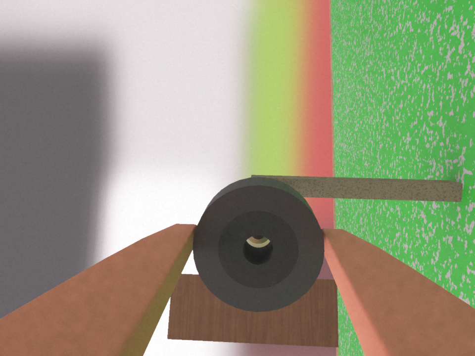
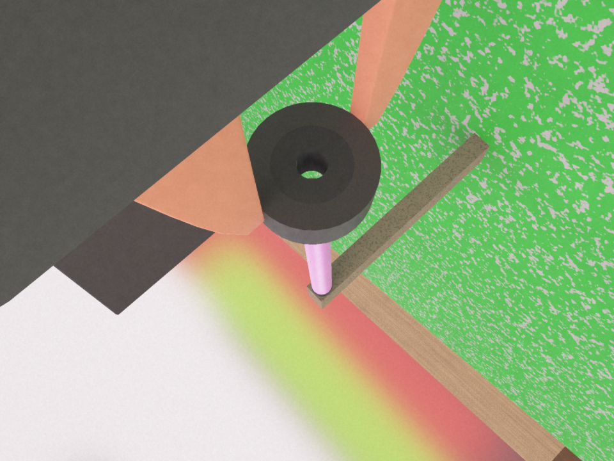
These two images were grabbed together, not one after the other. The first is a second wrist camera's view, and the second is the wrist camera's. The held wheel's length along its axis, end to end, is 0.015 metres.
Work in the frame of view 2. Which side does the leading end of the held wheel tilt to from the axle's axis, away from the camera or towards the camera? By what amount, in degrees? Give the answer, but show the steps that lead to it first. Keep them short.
If it were straight, the held wheel would be seen about 24° from end-on
It's seen about 21° from end-on
Its back end leans 24 - 21 = 3° towards the camera, so its leading end points away from the camera
Answer: Away, 3°
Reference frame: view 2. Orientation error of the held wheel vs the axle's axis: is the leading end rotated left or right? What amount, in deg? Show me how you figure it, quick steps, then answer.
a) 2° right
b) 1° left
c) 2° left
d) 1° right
Leading end at [311, 184]
10 mm back along its center line: [312, 171]
If it were straight, that would be at [310, 169]
The difference has a component of 1.5 px right
At about 3.64 px/mm, that's 1.5 / 3.64 = 0.4 mm
Its back end leans asin(0.4 / 10) = 2° that way, so its leading end points left
Answer: c
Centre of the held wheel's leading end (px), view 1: [258, 234]
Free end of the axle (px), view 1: [258, 232]
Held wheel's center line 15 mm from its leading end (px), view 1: [258, 249]
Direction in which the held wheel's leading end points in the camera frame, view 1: [0.05, -0.16, 0.99]
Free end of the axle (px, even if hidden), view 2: [311, 187]
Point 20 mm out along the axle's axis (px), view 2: [308, 157]
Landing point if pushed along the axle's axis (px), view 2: [312, 187]
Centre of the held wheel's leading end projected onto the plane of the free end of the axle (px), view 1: [258, 232]
